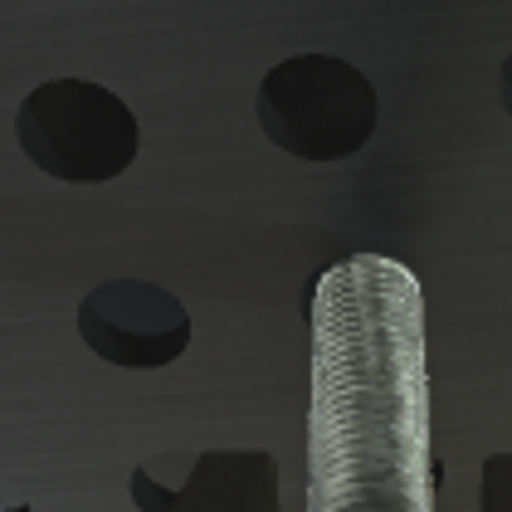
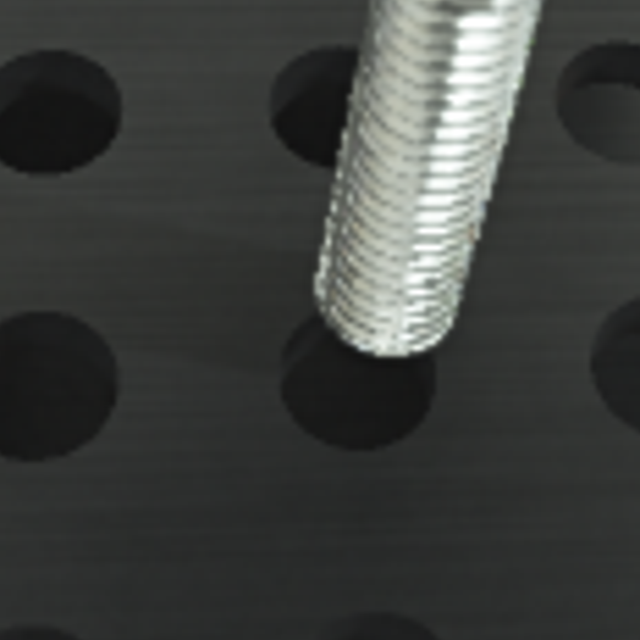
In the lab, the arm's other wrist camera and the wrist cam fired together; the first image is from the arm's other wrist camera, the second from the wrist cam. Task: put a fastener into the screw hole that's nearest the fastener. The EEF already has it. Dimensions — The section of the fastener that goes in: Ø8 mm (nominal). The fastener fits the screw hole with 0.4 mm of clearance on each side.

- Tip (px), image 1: [368, 298]
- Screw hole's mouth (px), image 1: [356, 304]
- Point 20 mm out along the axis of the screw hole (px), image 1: [341, 477]
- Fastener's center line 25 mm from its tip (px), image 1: [369, 502]
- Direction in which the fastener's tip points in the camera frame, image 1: [-0.07, -0.58, 0.81]
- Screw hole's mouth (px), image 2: [357, 375]
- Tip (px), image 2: [386, 296]
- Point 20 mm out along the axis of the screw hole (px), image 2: [384, 180]
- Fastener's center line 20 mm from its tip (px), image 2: [441, 62]
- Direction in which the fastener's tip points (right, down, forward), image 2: [-0.14, 0.71, 0.69]
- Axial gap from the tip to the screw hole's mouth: 3 mm
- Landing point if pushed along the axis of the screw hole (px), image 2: [382, 326]
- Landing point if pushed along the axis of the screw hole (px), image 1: [370, 271]
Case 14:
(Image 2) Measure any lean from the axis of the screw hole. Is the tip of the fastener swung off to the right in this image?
No.
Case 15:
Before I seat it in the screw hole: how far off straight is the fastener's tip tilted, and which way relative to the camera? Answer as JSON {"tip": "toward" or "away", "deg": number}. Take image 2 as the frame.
{"tip": "toward", "deg": 5}
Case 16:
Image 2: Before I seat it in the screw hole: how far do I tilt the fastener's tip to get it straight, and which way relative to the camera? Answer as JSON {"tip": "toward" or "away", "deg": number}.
{"tip": "away", "deg": 5}
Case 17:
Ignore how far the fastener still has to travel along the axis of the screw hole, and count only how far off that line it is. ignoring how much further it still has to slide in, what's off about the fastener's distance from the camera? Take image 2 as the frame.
it's too far
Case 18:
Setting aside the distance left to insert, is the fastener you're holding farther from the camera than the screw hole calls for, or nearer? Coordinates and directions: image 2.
Farther
